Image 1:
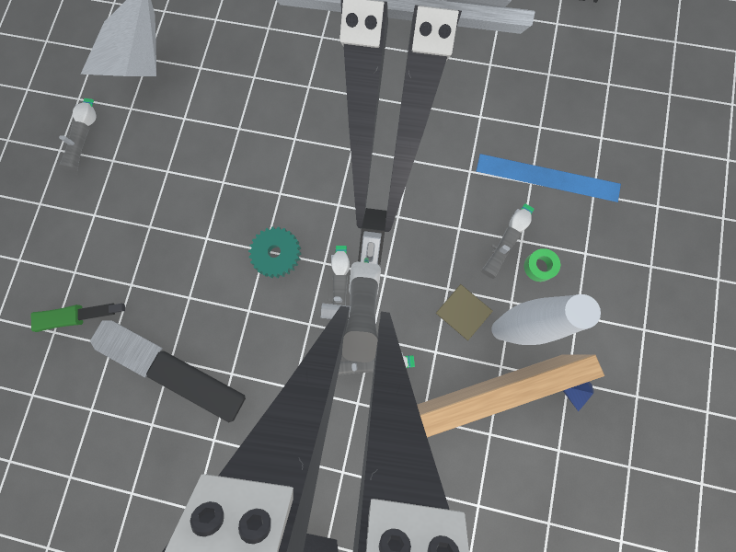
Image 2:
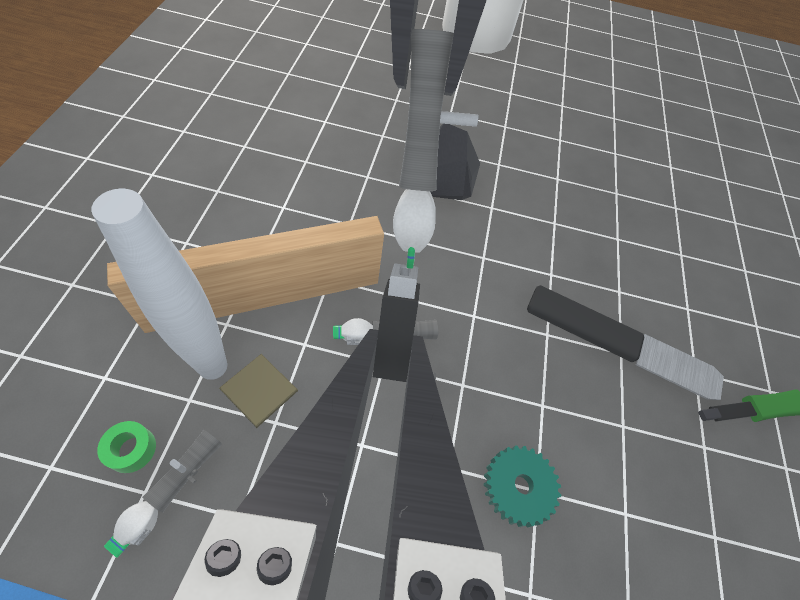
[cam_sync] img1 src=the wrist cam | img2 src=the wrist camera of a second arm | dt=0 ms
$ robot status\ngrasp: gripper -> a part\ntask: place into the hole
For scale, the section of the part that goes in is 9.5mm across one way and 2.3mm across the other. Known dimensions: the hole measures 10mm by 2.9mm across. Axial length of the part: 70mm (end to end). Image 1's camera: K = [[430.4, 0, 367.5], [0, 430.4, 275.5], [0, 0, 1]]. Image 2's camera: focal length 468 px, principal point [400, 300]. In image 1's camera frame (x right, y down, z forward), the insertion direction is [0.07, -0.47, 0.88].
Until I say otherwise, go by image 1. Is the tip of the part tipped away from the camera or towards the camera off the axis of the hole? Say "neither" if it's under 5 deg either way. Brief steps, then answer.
If it were straight, the part would be seen about 27° from end-on
It's seen about 24° from end-on
Its back end leans 27 - 24 = 3° towards the camera, so its tip points away from the camera
Answer: neither

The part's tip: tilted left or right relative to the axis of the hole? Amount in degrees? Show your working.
Tip at [365, 266]
50 mm back along its center line: [361, 318]
If it were straight, that would be at [355, 324]
The difference has a component of 5.1 px right
At about 2.59 px/mm, that's 5.1 / 2.59 = 2.0 mm
Its back end leans asin(2.0 / 50) = 2° that way, so its tip points left
Answer: Left, 2 deg

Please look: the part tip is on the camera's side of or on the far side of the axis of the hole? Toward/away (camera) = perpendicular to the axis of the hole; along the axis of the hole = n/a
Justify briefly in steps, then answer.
Image 1: tip at [365, 266], hole at [370, 252]
Image 2: tip at [410, 264], hole at [405, 271]
Let g be the gap along the axis, d the offset away from image 1's camera, and s the offset to the right in image 1
s ≈ -1.0 mm
In image 1 it looks 7.0 mm out along the axis: 0.43 g + 0.9 d + 0.01 s = 7.0
In image 2 it looks 2.5 mm out along the axis: 0.96 g + 0.28 d + 0.02 s = 2.5
Solving: g = 0.4 mm, d = 7.6 mm
Answer: Far side
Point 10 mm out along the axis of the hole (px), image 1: [368, 261]
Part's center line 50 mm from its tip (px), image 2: [425, 107]
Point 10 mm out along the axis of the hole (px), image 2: [409, 241]
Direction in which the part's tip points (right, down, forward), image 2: [-0.08, 0.91, 0.40]
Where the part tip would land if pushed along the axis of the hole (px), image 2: [410, 265]
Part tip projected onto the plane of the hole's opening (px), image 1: [365, 265]
